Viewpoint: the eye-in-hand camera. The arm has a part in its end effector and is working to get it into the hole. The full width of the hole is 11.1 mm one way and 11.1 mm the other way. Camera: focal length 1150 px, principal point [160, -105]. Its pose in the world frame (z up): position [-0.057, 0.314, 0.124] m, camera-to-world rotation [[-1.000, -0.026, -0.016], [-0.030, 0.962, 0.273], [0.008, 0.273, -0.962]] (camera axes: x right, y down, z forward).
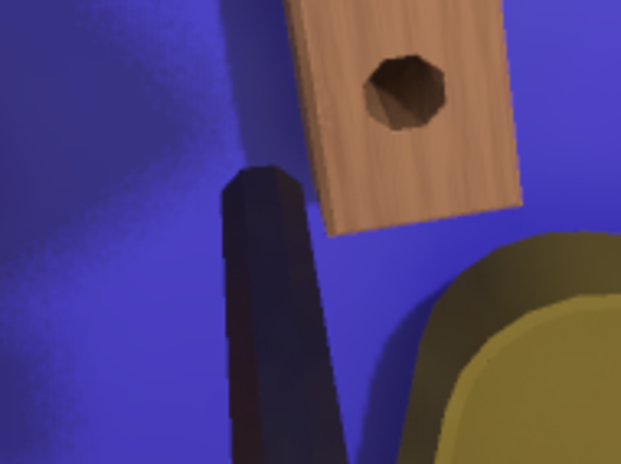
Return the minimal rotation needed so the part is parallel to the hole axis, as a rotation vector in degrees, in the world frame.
[1, -2, 0]

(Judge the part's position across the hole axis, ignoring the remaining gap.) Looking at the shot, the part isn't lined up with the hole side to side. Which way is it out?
Left

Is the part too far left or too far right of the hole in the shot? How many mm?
Left, 22.0 mm

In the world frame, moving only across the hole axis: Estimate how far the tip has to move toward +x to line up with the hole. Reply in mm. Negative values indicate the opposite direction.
-21.5

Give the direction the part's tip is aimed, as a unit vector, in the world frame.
[-0.04, -0.02, -1.00]

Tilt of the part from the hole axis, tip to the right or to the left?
right

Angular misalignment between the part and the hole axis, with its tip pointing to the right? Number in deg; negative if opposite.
+2
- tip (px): [262, 201]
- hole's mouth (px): [404, 94]
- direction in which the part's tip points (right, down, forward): [0.03, -0.29, 0.96]
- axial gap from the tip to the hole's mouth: 20.0 mm
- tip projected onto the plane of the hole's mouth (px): [249, 126]
